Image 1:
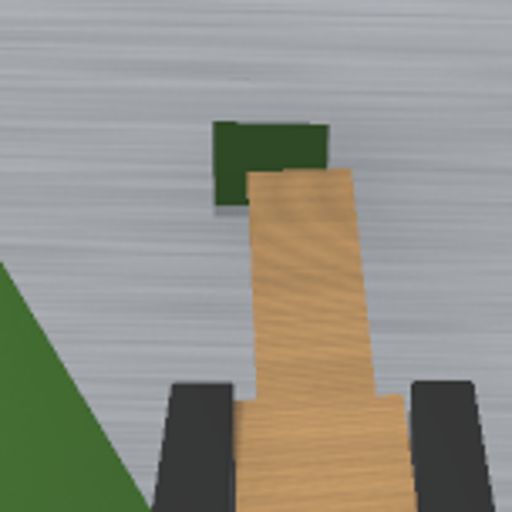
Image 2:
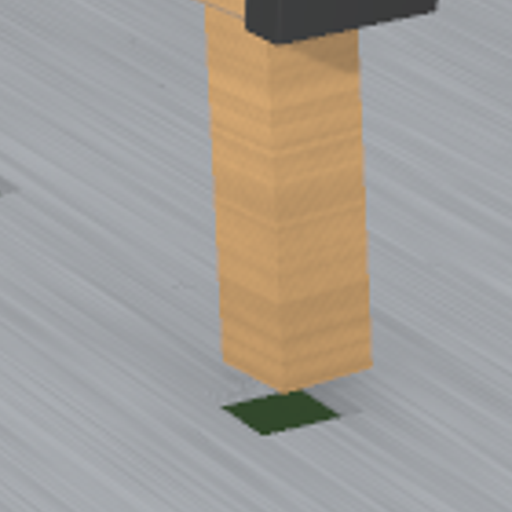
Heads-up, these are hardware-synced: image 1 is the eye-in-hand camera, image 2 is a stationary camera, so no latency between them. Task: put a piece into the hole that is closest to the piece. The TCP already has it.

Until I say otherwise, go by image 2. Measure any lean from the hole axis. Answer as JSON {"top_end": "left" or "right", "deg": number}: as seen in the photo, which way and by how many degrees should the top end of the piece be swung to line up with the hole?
{"top_end": "right", "deg": 3}

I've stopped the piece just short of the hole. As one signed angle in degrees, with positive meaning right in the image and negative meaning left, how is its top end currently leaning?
-3°

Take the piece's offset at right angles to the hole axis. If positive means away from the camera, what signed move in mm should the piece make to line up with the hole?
-4.4 mm

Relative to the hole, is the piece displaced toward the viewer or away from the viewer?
Away from the viewer

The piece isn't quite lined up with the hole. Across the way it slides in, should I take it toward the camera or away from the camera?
toward

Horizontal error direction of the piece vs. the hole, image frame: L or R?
R
